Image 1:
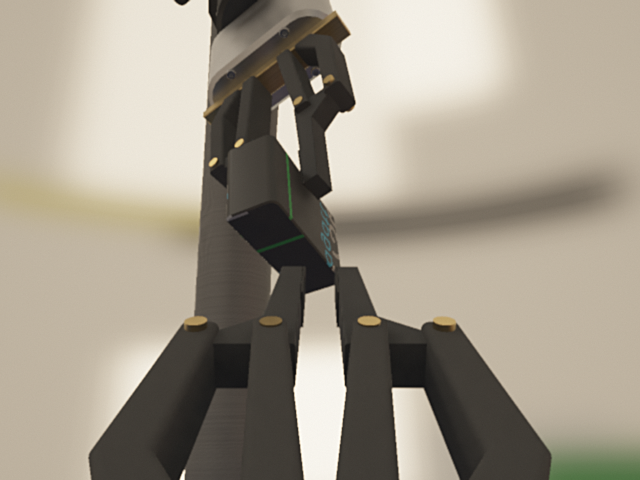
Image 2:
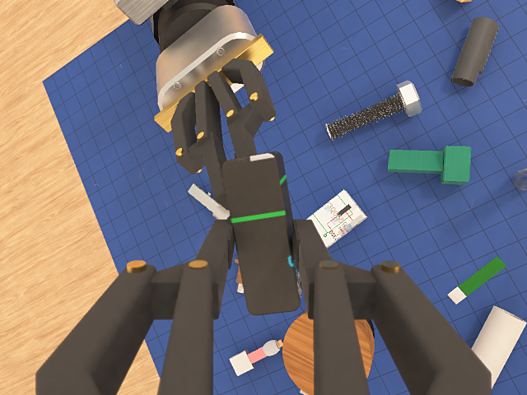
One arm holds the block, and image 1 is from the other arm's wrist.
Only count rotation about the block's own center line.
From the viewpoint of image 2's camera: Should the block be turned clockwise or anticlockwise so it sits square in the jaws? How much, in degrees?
10 degrees clockwise
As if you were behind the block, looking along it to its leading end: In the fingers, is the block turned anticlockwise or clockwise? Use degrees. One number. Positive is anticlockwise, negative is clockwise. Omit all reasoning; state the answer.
+10
